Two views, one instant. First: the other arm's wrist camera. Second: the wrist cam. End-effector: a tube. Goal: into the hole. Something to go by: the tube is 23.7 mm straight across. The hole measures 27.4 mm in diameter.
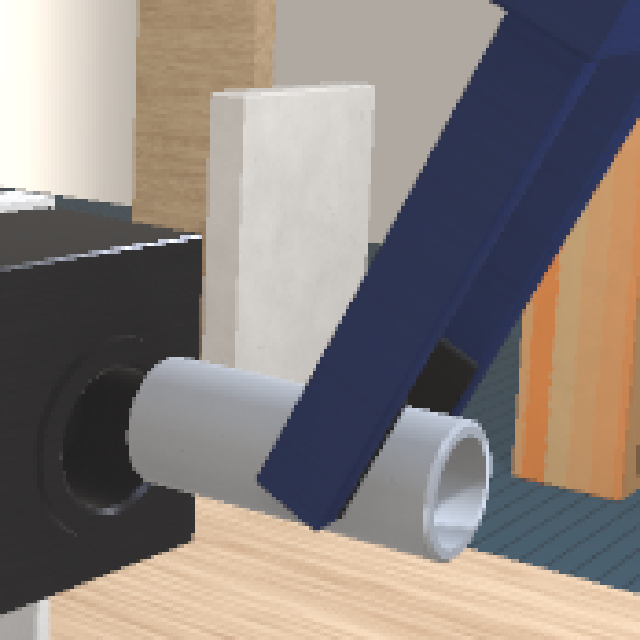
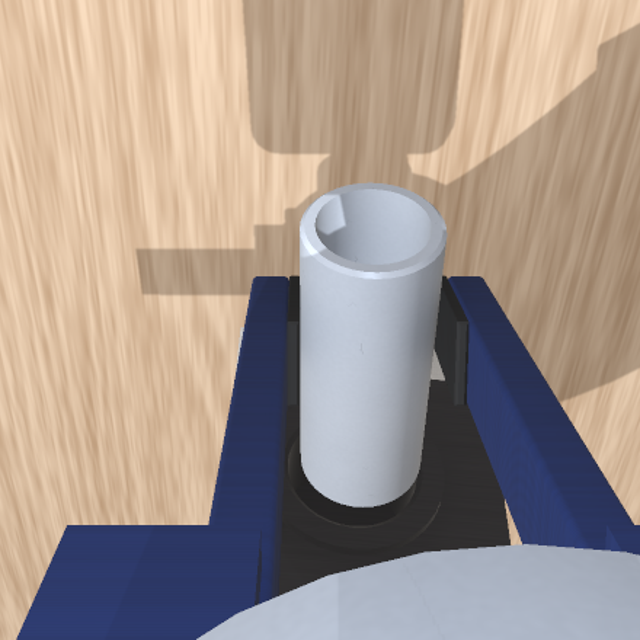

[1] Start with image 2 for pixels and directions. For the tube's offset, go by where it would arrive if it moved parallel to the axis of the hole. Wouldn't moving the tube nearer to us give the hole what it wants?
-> No
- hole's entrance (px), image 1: (117, 439)
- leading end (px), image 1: (167, 419)
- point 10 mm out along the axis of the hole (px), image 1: (156, 451)
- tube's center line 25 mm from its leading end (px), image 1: (281, 448)
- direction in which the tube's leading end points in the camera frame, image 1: [-0.82, -0.14, 0.56]
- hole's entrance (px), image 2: (353, 465)
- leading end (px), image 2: (360, 455)
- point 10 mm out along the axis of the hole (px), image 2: (359, 436)
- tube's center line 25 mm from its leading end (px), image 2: (365, 370)
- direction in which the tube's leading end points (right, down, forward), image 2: [0.00, 0.78, 0.63]
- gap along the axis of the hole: 12.3 mm
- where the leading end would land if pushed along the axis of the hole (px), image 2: (352, 492)
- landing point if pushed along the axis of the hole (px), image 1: (119, 406)

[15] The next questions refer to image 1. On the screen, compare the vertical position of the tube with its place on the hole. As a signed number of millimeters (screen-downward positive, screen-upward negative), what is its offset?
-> -6.1 mm

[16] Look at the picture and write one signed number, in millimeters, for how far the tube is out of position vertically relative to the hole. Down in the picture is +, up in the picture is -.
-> -6.1 mm
